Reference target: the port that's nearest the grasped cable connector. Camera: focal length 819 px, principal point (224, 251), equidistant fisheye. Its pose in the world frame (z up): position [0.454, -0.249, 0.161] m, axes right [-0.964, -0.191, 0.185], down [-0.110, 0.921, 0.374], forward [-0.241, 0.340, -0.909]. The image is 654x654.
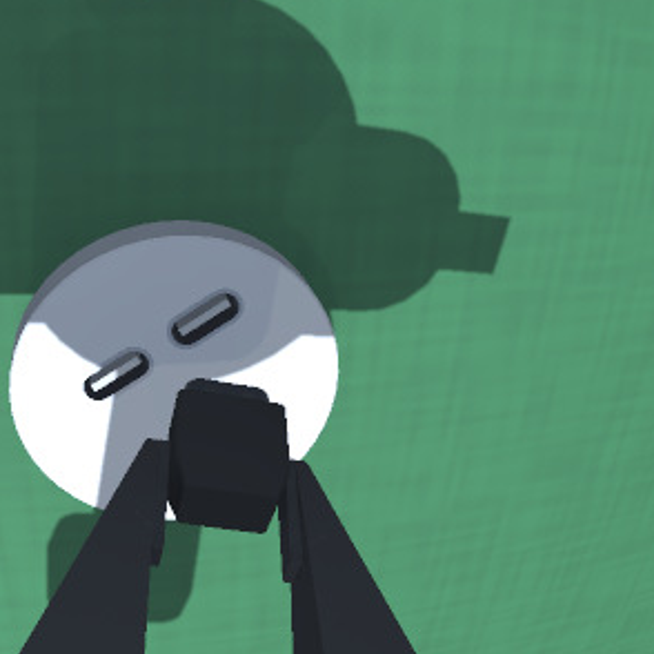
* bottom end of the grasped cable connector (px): (226, 395)
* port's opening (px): (205, 319)
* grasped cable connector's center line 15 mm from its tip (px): (226, 454)
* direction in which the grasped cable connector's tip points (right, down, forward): [0.00, -0.50, 0.86]
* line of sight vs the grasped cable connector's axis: 40°
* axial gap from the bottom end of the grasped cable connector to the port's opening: 30.7 mm
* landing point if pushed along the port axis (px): (199, 318)
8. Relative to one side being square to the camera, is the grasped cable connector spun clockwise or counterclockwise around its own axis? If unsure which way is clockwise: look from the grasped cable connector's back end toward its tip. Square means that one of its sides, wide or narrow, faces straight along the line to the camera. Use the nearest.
clockwise
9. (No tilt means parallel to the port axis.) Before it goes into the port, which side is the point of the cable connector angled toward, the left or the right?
It's angled toward the right.
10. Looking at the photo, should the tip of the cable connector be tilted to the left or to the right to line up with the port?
To the left.
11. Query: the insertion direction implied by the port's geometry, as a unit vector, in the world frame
[0.00, 0.00, -1.00]
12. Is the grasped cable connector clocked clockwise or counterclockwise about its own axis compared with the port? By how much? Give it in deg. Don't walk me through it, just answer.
42° clockwise
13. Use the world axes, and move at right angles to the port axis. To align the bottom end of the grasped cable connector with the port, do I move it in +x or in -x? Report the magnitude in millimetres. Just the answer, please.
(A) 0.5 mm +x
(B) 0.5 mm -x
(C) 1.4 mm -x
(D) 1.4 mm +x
C
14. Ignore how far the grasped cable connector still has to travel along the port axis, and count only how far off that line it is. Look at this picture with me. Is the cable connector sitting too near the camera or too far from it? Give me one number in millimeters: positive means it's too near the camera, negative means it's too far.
+0.8 mm
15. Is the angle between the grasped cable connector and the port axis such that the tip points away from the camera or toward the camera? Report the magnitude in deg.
5° toward
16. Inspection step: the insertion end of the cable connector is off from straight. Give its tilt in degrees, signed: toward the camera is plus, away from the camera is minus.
5°
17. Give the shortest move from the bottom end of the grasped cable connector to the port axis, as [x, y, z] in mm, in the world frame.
[-1.4, 0.2, 0.0]
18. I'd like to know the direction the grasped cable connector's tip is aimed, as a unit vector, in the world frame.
[-0.15, -0.17, -0.97]
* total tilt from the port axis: 13°
